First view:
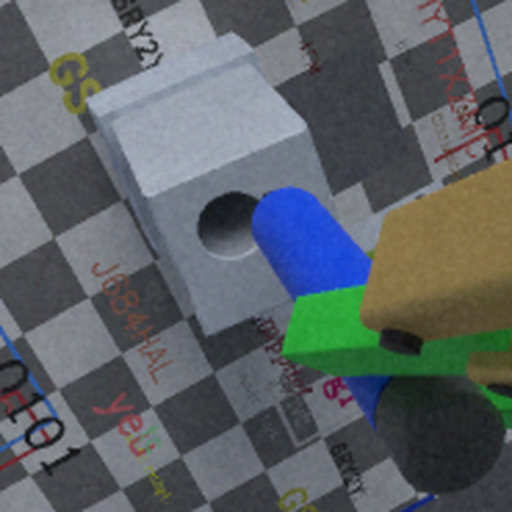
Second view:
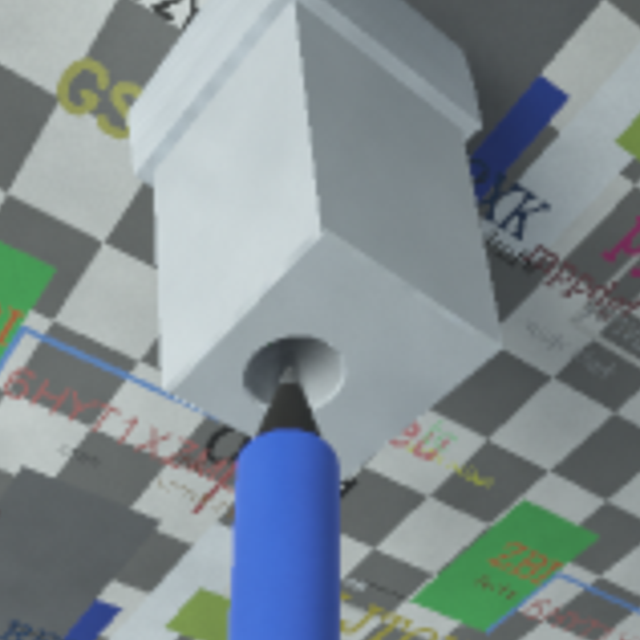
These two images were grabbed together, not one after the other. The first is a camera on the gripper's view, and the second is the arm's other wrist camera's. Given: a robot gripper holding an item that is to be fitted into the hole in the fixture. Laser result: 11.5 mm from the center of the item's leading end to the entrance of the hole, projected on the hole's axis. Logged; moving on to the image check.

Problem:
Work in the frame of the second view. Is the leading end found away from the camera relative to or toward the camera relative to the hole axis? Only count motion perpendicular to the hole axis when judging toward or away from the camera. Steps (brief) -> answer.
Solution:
The second view: leading end at [290, 370], hole at [294, 376]
The first view: leading end at [266, 195], hole at [232, 226]
Let g be the gap along the axis, d the offset away from the second view's camera, and s the offset to the right in the second view
s ≈ -0.6 mm
In the second view it looks -0.9 mm out along the axis: 0.71 g + 0.71 d = -0.9
In the first view it looks 9.9 mm across the axis (right is positive): -0.8 d + 0.6 s = 9.9
Solving: g = 11.6 mm, d = -12.8 mm
So: Toward
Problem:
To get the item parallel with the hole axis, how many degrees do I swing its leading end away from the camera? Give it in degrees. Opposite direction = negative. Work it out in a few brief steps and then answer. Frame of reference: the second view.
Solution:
Leading end at [290, 370]
30 mm back along its center line: [286, 515]
If it were straight, that would be at [304, 523]
The difference has a component of 9.2 px toward the camera
At about 4.48 px/mm, that's 9.2 / 4.48 = 2.1 mm
Its back end leans asin(2.1 / 30) = 4° that way, so its leading end points away from the camera
So: -4
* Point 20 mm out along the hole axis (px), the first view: [253, 261]
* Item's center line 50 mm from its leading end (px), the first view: [324, 272]
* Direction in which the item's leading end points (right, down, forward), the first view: [-0.16, -0.45, 0.88]
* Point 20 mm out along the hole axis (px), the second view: [303, 468]
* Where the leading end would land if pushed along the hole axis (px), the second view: [284, 317]
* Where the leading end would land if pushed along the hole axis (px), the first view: [253, 176]
